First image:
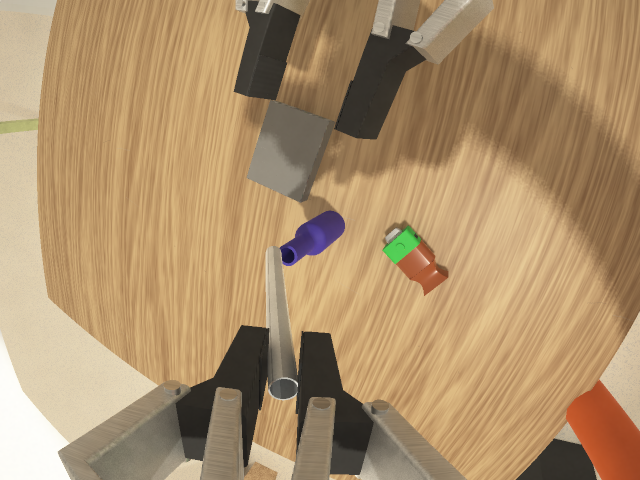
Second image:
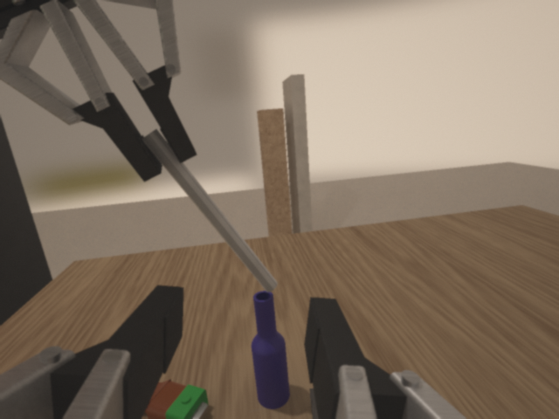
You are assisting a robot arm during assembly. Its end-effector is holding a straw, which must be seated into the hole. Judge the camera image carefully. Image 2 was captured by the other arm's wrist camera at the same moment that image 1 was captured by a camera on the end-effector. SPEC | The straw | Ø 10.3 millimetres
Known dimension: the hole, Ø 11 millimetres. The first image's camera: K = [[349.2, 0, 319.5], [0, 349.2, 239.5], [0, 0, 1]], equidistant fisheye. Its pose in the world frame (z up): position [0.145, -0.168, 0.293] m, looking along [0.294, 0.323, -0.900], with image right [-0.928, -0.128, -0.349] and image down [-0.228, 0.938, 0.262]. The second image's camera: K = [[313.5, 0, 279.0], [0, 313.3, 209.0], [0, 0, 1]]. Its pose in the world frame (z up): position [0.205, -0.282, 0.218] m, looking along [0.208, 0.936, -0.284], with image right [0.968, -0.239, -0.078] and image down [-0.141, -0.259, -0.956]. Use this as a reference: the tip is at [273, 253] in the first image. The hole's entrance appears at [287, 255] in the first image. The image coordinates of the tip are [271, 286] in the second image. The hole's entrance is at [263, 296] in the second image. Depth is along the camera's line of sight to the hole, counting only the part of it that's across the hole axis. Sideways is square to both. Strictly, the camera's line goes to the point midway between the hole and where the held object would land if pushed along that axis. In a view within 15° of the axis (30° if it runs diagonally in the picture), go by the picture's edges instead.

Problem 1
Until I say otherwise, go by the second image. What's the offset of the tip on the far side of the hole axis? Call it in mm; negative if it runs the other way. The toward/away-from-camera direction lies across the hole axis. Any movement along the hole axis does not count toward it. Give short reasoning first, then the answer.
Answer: The second image: tip at [271, 286], hole at [263, 296]
The first image: tip at [273, 253], hole at [287, 255]
Let g be the gap along the axis, d the offset away from the second image's camera, and s the offset to the right in the second image
s ≈ 6.8 mm
In the second image it looks 6.1 mm out along the axis: 0.85 g + 0.52 d - 0.01 s = 6.1
In the first image it looks -6.5 mm across the axis (down is positive): 0.59 d - 0.81 s = -6.5
Solving: g = 8.3 mm, d = -1.7 mm
Final answer: -1.7
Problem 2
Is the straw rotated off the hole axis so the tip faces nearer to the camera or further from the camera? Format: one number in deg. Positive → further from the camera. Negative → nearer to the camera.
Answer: 7
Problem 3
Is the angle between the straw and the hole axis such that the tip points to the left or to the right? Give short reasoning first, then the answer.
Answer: Tip at [271, 286]
50 mm back along its center line: [231, 236]
If it were straight, that would be at [265, 221]
The difference has a component of 35.1 px to the left
At about 1.49 px/mm, that's 35.1 / 1.49 = 23.6 mm
Its back end leans asin(23.6 / 50) = 28° that way, so its tip points to the right
Final answer: right
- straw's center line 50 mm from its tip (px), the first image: [275, 285]
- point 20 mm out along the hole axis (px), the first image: [273, 265]
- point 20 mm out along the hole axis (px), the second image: [260, 271]
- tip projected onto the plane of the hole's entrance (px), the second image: [272, 296]
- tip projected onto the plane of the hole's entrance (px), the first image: [279, 249]
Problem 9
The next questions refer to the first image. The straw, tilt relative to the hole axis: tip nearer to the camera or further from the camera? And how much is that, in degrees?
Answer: further, 23°
